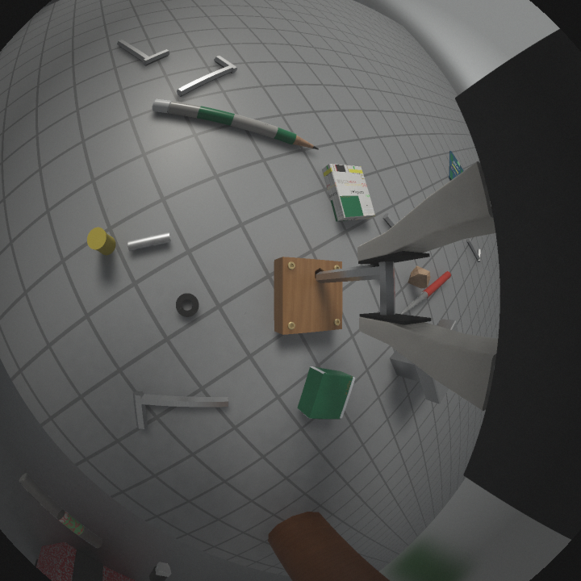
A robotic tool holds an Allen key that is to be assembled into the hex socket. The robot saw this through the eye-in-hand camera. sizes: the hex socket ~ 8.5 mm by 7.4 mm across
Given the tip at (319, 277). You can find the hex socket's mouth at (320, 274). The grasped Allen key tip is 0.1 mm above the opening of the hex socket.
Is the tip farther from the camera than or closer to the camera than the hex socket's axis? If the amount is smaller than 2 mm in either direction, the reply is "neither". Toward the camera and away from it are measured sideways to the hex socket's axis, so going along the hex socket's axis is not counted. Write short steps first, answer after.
Tip at (319, 277), hex socket at (320, 274)
Gap along the axis ≈ 0.1 mm
Pushed straight in, it lands at (319, 277)
Its miss has a component of 0.9 px closer to the camera
Scale that way ≈ 1.23 px/mm
Offset = 0.9 / 1.23 = 0.7 mm
Answer: neither

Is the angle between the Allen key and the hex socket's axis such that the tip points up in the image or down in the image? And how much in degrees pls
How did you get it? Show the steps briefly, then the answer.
Tip at (319, 277)
50 mm back along its center line: (373, 271)
If it were straight, that would be at (373, 271)
The difference has a component of 0.0 px up in the image
At about 2.0 px/mm, that's 0.0 / 2.0 = 0.0 mm
Its rear end leans asin(0.0 / 50) = 0° that way
Answer: 0 deg

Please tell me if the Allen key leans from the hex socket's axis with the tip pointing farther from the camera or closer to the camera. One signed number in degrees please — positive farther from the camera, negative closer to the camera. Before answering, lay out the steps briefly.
Tip at (319, 277)
50 mm back along its center line: (373, 271)
If it were straight, that would be at (373, 271)
The difference has a component of 0.0 px farther from the camera
At about 1.35 px/mm, that's 0.0 / 1.35 = 0.0 mm
Its rear end leans asin(0.0 / 50) = 0° that way
Answer: 0

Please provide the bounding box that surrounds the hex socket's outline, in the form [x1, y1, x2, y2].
[315, 269, 324, 280]

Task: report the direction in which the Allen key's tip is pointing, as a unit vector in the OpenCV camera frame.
[-0.44, 0.01, 0.90]

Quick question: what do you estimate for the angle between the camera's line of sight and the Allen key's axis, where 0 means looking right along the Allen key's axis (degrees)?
33

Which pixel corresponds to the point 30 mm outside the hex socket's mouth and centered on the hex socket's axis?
(348, 271)
